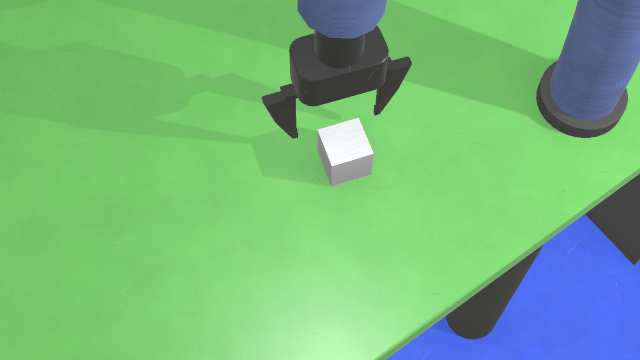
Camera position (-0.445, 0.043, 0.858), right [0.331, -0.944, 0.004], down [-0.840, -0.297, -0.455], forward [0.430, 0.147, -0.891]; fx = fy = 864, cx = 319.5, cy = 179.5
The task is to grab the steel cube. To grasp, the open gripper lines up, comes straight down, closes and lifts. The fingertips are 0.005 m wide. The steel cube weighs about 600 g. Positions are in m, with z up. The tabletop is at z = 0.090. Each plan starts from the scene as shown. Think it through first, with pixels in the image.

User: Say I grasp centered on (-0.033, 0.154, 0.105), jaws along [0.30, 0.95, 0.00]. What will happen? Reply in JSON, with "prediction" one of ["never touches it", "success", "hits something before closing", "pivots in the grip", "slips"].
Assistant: Open fingertips: (315, 121) and (381, 164)
Their height above the table: 0.015 m
Way in: clear.
The fingers overlap it by 0.027 m from their tips.
They meet a corner or a slope.
That's too steep for friction to hold.
Answer: {"prediction": "slips"}

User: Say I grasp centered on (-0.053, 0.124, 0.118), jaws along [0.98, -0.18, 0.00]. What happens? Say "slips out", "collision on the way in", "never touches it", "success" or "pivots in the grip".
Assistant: Open fingertips: (351, 195) and (390, 131)
Their height above the table: 0.028 m
Way in: clear.
The fingers overlap it by 0.015 m from their tips.
They meet a corner or a slope.
That's too steep for friction to hold.
Answer: slips out

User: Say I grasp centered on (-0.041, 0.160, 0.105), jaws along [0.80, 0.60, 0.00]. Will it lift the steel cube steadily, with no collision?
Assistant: Open fingertips: (327, 115) and (352, 183)
Their height above the table: 0.015 m
Way in: clear.
The fingers overlap it by 0.027 m from their tips.
Width at the pads: 0.042 m
Once gripped, the pads press on it head-on.
Weight: about 600 g
Center of mass: (344, 152), 0.002 m horizontally from the middle of where it's gripped
The pads can hold that.
Answer: Yes.

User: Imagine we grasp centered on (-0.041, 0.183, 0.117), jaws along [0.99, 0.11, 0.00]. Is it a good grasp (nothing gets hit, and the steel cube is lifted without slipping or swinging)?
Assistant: Open fingertips: (308, 171) and (327, 102)
Their height above the table: 0.027 m
Way in: clear.
The fingers overlap it by 0.016 m from their tips.
They meet a corner or a slope.
That's too steep for friction to hold.
Answer: No.

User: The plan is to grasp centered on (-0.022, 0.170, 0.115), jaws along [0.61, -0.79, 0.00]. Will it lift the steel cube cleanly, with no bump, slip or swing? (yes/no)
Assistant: Open fingertips: (297, 136) and (374, 114)
Their height above the table: 0.025 m
Way in: clear.
Between the pads: nothing. They close 0.007 m to the side of it.
Answer: no

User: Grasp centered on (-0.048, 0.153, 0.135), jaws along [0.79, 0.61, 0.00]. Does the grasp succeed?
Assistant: Open fingertips: (331, 107) and (359, 177)
Their height above the table: 0.045 m
Way in: clear.
Between the pads: nothing. They close 0.003 m short of it.
Answer: No
